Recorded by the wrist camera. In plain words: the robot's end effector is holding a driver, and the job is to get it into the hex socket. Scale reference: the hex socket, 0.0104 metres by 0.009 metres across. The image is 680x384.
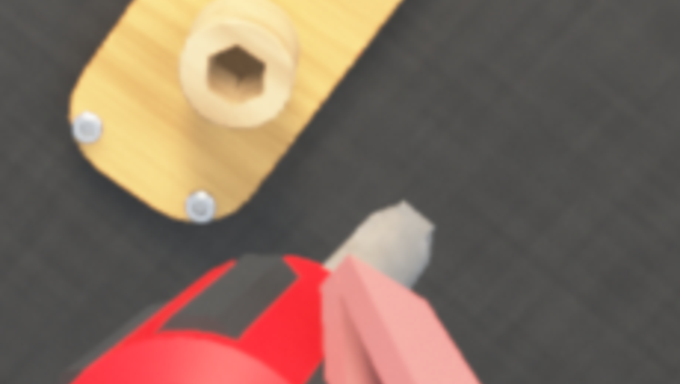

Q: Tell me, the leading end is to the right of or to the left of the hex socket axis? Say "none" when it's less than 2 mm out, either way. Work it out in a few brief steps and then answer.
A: Leading end at (401, 236), hex socket at (235, 75)
Gap along the axis ≈ 14.4 mm
Pushed straight in, it lands at (403, 193)
Its miss has a component of 185.1 px right
Scale that way ≈ 6.74 px/mm
Offset = 185.1 / 6.74 = 27.5 mm
So: Right
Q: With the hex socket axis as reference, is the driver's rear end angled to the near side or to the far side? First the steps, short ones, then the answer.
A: If it were straight, the driver would be seen about 26° from end-on
It's seen about 12° from end-on
Its rear end leans 26 - 12 = 14° to the near side, so its leading end points to the far side
So: Near side
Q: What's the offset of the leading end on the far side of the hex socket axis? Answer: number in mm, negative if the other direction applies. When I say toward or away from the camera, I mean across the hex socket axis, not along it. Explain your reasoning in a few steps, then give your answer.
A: Leading end at (401, 236), hex socket at (235, 75)
Gap along the axis ≈ 14.4 mm
Pushed straight in, it lands at (403, 193)
Its miss has a component of 82.9 px to the far side
Scale that way ≈ 6.16 px/mm
Offset = 82.9 / 6.16 = 13.5 mm
So: 13.5
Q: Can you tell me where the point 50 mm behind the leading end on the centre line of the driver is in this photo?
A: (343, 308)
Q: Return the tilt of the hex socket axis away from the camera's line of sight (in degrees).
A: 22°
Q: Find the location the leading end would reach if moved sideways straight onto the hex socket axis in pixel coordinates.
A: (224, 112)
